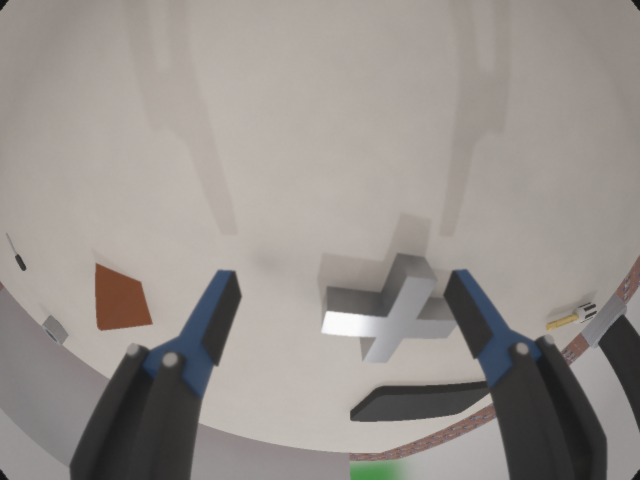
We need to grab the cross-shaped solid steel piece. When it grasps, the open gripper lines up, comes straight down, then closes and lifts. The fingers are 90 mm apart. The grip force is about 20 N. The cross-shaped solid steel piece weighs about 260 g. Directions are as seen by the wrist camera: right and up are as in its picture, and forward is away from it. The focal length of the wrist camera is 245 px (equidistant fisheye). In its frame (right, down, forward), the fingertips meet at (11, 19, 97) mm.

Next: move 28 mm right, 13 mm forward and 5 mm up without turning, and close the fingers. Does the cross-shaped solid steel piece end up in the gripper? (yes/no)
yes

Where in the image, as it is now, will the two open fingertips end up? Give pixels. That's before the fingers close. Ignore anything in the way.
(306, 269) and (479, 266)
